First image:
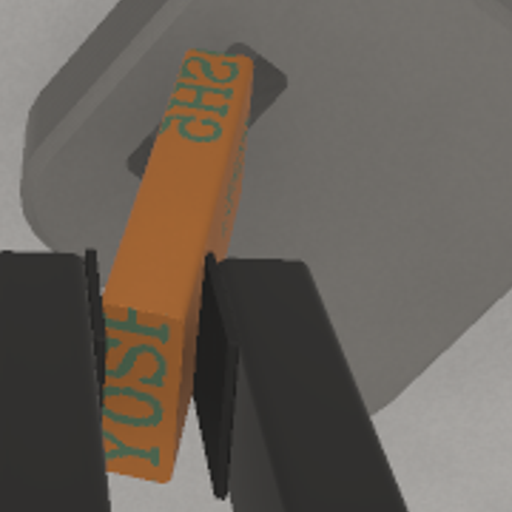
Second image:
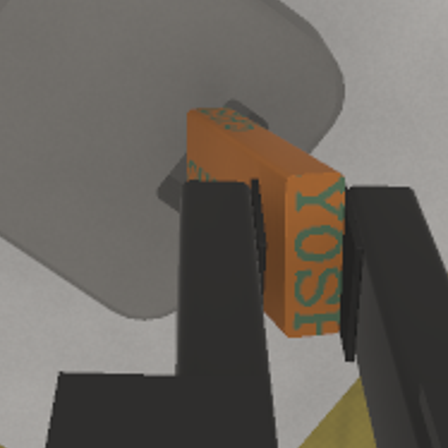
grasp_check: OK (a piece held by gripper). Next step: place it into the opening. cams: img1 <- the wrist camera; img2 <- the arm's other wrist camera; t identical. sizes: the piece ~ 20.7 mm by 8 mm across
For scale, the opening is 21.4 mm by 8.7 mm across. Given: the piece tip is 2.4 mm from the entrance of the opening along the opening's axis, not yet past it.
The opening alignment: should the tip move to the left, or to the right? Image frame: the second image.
right
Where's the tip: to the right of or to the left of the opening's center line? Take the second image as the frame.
left
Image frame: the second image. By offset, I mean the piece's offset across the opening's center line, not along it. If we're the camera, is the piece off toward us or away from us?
away from us
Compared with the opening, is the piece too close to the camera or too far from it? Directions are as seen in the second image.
Too far
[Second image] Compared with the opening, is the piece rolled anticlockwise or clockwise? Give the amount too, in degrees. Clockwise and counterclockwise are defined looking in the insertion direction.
36 degrees anticlockwise
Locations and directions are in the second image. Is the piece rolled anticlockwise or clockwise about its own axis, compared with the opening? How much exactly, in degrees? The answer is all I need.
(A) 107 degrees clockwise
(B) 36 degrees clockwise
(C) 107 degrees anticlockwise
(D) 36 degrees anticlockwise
D
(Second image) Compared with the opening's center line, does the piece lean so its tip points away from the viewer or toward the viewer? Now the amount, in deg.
6 degrees away
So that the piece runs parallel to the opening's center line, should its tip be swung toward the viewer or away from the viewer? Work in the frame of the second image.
toward
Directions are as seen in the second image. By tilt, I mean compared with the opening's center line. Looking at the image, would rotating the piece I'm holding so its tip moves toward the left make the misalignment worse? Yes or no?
Yes
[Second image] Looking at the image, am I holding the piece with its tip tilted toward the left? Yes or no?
Yes
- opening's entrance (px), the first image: (206, 123)
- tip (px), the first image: (213, 127)
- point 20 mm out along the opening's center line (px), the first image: (219, 205)
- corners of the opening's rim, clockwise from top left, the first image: (237, 37), (293, 80), (176, 205), (121, 165)
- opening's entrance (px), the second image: (212, 160)
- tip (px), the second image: (209, 170)
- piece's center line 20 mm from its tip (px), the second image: (249, 202)
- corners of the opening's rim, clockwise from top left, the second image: (231, 95), (272, 125), (193, 223), (152, 194)
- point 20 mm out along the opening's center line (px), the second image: (221, 211)
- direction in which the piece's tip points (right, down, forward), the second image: [-0.28, -0.06, 0.96]
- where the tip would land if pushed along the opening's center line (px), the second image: (208, 164)
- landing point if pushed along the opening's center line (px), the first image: (211, 117)
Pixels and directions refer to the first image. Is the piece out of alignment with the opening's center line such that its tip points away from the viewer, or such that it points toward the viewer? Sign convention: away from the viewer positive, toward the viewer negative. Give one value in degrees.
-6
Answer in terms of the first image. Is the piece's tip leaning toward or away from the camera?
It's leaning toward the camera.
